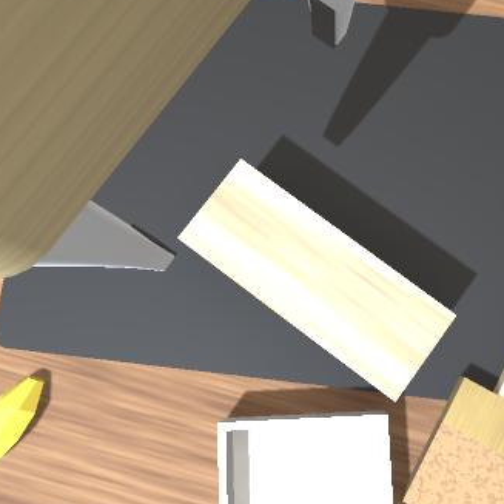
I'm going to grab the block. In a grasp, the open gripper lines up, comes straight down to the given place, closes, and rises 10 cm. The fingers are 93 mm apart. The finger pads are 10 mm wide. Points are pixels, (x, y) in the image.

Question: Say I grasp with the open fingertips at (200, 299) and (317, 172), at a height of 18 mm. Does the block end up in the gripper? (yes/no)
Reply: yes
